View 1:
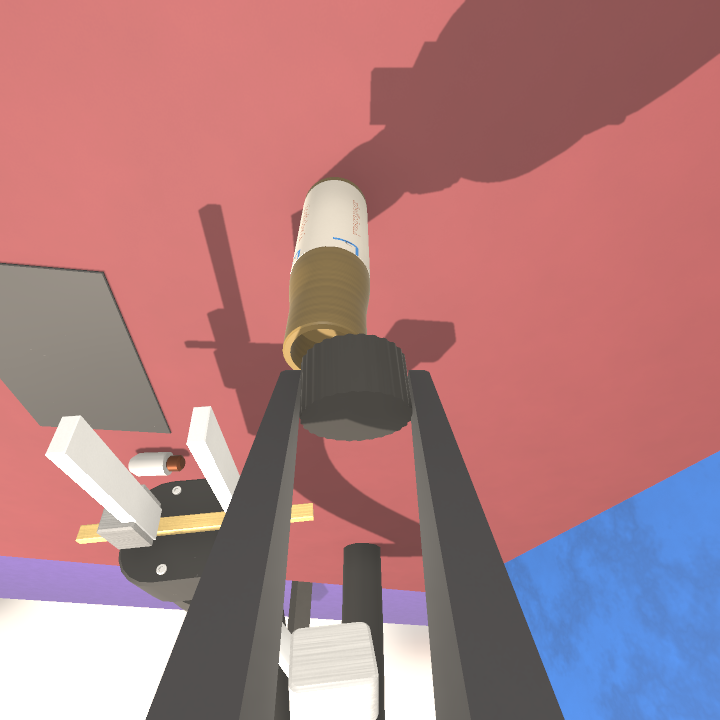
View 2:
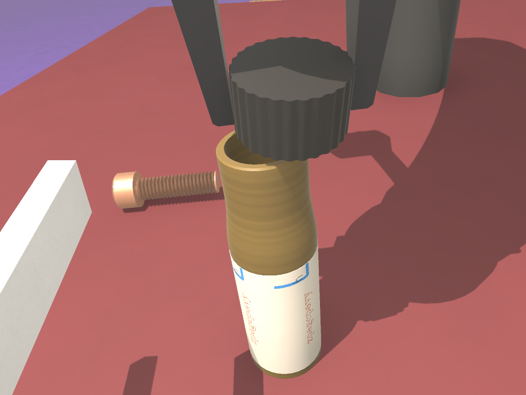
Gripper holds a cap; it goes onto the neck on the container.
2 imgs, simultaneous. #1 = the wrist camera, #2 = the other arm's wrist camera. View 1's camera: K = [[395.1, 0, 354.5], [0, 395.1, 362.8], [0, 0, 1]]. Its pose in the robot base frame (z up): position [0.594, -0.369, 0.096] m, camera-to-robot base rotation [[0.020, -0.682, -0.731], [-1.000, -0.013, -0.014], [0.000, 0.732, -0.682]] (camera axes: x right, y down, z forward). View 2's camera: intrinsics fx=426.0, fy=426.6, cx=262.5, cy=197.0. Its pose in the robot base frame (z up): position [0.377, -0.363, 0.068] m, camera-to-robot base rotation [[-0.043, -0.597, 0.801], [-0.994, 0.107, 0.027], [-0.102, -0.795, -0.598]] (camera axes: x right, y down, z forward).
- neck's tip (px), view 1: (325, 354)
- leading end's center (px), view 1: (353, 365)
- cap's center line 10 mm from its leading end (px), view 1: (355, 391)
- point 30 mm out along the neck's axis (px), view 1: (319, 427)
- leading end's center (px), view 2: (291, 124)
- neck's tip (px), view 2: (261, 143)
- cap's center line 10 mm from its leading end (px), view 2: (291, 96)
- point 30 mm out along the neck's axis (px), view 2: (250, 48)
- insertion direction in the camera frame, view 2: [0.10, 0.79, 0.60]
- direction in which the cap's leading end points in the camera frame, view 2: [0.04, 0.69, 0.72]
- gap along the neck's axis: 5.4 mm
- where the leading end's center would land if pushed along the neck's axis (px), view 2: (292, 139)
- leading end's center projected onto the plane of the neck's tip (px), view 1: (353, 354)
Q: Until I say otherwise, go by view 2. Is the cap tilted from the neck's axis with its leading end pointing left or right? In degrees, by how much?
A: 3 degrees left
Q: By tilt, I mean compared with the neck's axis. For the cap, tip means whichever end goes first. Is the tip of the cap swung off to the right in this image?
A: No.
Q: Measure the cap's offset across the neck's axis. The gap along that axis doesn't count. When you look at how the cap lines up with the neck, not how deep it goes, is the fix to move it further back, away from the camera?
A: No
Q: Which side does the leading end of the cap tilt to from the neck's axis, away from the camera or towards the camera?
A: away
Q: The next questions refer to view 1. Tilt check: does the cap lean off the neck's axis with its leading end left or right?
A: left
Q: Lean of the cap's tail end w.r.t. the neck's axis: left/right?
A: right
